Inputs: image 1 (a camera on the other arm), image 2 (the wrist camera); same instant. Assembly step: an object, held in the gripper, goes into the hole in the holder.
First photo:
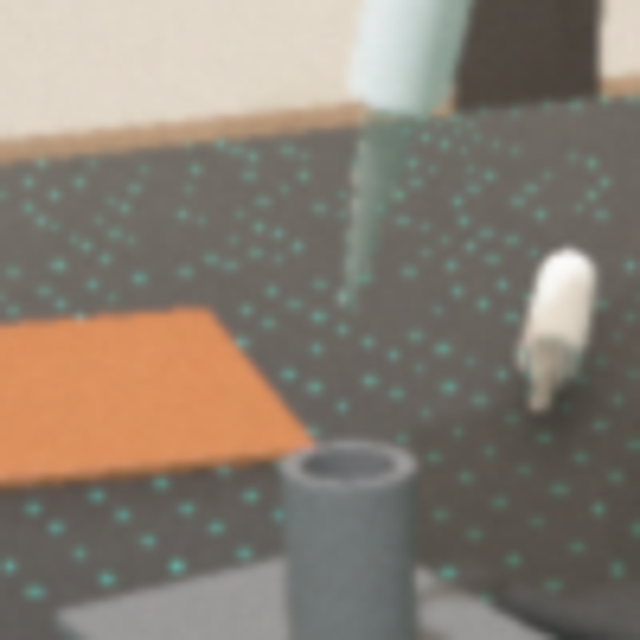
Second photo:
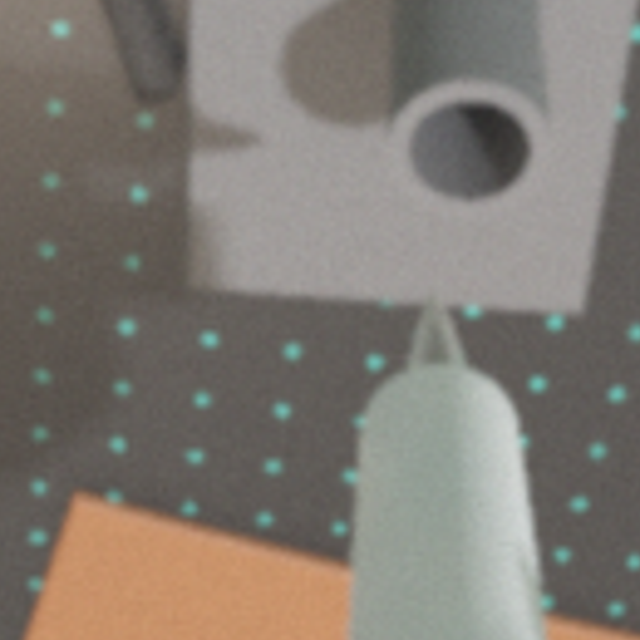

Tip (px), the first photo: (348, 308)
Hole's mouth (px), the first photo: (348, 464)
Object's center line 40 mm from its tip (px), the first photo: (407, 42)
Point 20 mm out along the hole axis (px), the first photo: (345, 320)
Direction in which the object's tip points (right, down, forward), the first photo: [-0.23, 0.87, 0.44]
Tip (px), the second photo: (434, 301)
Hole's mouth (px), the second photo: (469, 151)
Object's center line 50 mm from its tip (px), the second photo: (442, 528)
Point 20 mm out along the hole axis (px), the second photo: (473, 266)
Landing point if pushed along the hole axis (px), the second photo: (434, 185)
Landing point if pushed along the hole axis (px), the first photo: (350, 449)
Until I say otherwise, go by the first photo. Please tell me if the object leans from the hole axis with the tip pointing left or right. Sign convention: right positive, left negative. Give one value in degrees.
-11.4
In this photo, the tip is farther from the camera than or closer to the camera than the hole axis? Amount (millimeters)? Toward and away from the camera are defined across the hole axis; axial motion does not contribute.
Farther, 5.9 mm
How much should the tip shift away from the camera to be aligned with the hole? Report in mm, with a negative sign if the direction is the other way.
-5.9
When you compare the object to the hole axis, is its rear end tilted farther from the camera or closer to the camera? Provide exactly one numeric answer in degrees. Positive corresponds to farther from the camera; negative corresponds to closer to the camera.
-16.9
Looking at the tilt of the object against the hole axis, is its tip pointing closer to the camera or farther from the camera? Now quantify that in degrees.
Farther, 16.9 degrees
